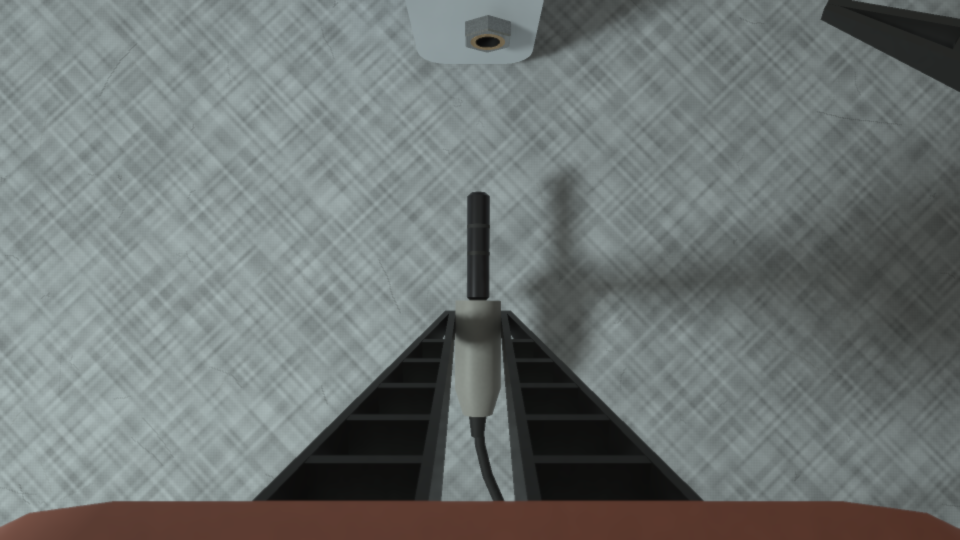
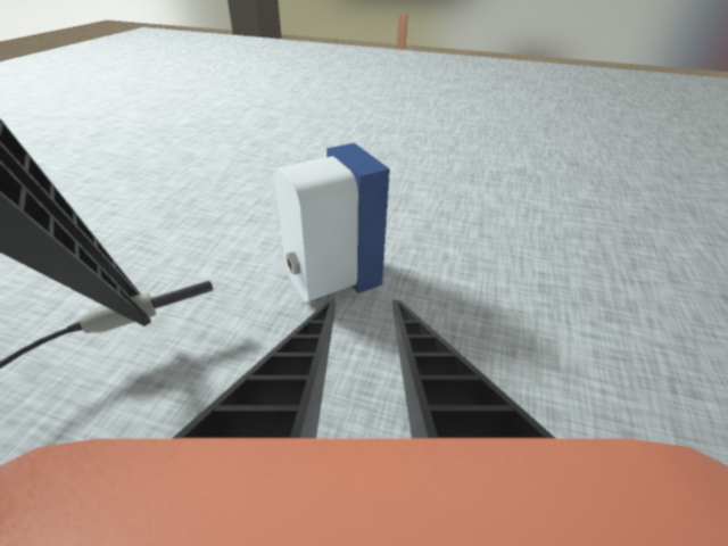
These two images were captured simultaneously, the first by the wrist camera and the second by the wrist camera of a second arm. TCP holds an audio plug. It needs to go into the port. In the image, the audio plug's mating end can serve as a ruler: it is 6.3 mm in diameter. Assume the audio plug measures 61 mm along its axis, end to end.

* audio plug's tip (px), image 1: (478,193)
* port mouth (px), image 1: (487,42)
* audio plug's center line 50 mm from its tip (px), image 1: (477,373)
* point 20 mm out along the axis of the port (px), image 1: (487,111)
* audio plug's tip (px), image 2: (212,285)
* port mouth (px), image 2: (289,264)
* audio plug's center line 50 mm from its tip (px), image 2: (108,317)
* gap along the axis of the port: 43.0 mm
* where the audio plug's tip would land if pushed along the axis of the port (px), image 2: (287,262)
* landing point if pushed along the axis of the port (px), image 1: (478,42)

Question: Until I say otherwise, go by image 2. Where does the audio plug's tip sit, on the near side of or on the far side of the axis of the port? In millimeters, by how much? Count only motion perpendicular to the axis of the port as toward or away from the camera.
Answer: far side, 2.1 mm

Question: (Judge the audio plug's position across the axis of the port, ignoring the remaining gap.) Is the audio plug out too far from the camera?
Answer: Yes

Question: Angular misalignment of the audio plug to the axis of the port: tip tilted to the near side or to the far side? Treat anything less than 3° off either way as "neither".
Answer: neither
